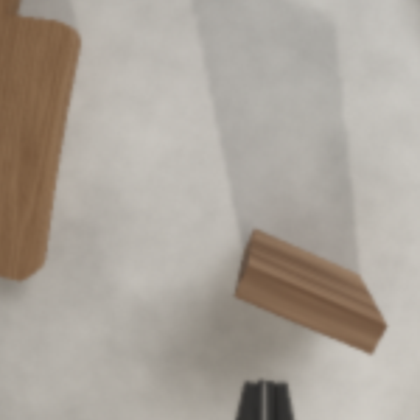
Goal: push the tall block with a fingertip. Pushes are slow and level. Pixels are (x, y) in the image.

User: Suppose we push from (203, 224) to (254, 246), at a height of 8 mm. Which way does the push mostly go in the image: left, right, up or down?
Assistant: right

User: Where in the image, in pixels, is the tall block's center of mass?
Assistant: (306, 284)

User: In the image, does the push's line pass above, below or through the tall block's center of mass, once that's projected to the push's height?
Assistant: Through it

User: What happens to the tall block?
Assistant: It slides along with almost no turn.
